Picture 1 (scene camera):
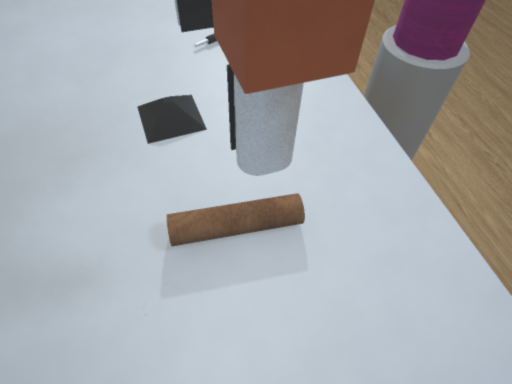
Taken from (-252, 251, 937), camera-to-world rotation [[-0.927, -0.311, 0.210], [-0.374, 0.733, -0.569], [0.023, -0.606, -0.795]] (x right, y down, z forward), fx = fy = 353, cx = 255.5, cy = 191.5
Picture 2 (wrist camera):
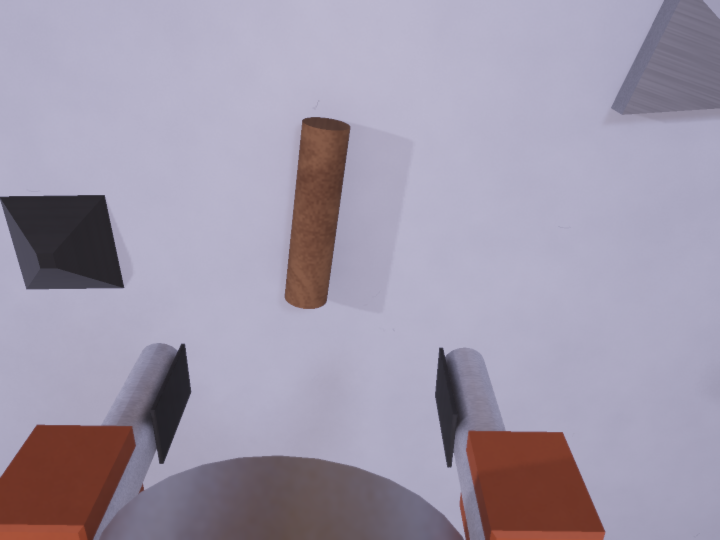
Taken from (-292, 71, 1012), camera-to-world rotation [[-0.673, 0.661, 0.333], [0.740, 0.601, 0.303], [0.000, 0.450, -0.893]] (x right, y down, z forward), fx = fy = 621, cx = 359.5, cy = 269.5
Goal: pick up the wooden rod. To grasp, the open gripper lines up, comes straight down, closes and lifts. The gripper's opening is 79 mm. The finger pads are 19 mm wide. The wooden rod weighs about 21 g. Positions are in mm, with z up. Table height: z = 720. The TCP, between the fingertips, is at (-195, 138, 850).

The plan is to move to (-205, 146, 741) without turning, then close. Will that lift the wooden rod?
No

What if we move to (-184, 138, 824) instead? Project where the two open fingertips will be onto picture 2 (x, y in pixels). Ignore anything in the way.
(188, 344) and (406, 347)

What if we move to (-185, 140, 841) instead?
(182, 372) and (416, 375)

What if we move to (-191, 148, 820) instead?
(222, 341) and (437, 345)

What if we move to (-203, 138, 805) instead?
(231, 283) and (439, 287)
